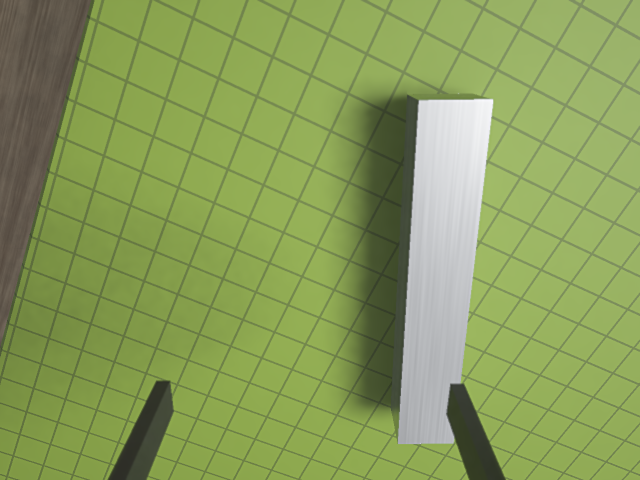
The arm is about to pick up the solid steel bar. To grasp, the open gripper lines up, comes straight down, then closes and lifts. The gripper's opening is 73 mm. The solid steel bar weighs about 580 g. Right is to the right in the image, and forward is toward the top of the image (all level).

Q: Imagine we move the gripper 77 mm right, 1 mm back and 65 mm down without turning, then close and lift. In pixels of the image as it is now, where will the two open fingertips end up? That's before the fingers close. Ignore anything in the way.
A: [416, 285] and [602, 288]

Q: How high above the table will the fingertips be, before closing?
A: 13 mm

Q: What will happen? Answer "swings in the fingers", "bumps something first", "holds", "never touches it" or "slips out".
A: bumps something first
